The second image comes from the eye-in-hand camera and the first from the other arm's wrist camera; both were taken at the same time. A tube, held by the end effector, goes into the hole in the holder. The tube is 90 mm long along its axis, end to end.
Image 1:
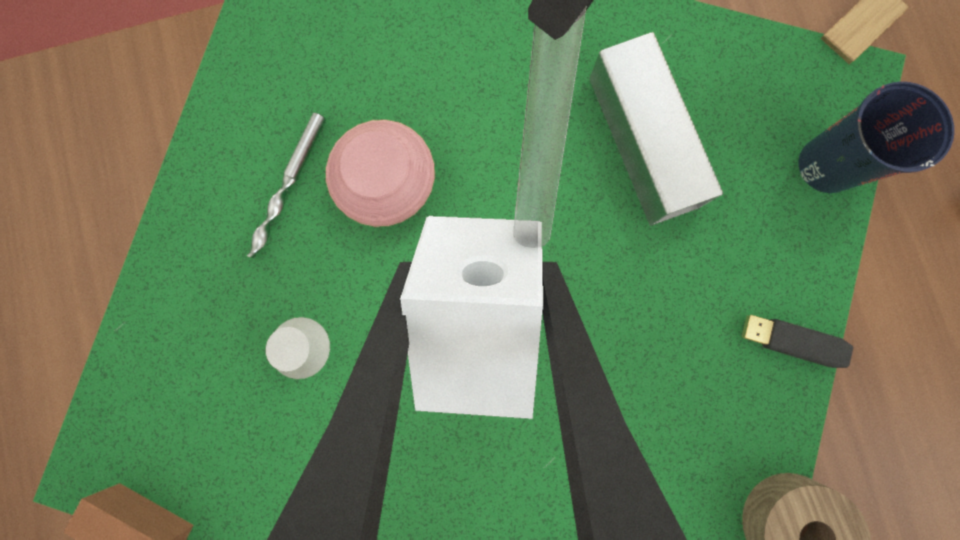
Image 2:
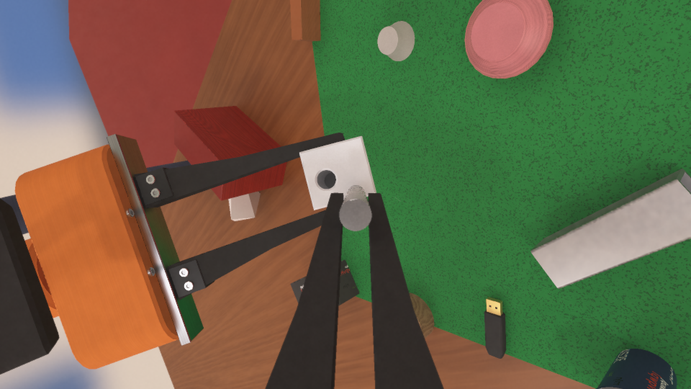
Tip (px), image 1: (531, 238)
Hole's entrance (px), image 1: (482, 270)
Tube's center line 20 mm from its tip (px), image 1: (539, 170)
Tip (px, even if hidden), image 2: (356, 194)
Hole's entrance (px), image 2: (326, 179)
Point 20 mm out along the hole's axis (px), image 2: (322, 178)
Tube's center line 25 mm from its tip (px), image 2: (356, 197)
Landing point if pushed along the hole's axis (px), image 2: (356, 194)
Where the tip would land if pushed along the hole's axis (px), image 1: (530, 240)

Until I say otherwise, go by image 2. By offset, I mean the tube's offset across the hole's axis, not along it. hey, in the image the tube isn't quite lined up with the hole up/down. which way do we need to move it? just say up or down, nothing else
up

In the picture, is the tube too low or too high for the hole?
It's too low in the picture.

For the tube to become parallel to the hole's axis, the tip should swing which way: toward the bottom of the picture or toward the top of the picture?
Down

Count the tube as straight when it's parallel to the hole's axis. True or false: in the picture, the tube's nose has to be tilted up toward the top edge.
False

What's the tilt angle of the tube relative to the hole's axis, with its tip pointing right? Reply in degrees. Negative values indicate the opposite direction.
-1.0

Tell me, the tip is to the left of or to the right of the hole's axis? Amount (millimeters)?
Right, 16.7 mm

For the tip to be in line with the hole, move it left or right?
Left

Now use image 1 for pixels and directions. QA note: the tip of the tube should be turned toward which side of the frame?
Right
